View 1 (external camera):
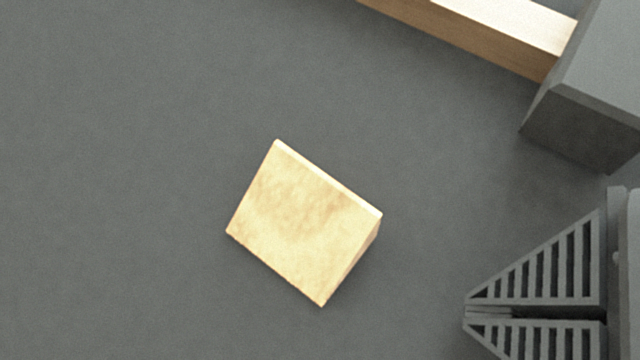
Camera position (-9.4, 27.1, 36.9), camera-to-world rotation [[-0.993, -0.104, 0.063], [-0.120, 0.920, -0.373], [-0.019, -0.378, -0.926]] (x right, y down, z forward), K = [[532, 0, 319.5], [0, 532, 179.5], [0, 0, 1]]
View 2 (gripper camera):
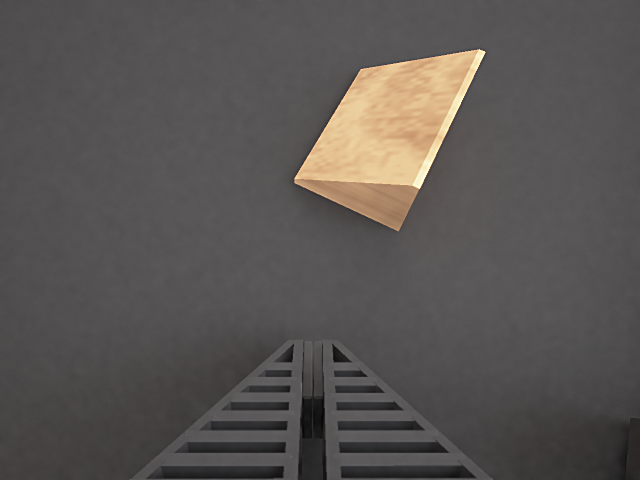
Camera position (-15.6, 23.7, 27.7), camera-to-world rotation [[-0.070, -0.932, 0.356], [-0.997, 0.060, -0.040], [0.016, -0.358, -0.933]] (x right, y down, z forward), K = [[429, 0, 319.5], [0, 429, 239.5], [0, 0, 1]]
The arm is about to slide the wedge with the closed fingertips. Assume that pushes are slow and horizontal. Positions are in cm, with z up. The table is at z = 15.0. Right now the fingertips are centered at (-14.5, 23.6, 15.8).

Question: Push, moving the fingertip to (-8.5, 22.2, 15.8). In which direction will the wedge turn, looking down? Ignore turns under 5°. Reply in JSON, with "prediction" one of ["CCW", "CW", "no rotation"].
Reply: {"prediction": "CW"}
